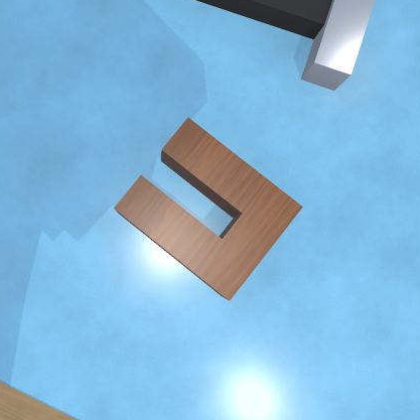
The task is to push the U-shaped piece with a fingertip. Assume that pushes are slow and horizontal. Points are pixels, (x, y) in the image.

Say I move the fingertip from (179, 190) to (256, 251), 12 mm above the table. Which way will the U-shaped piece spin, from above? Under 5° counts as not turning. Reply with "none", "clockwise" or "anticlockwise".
none
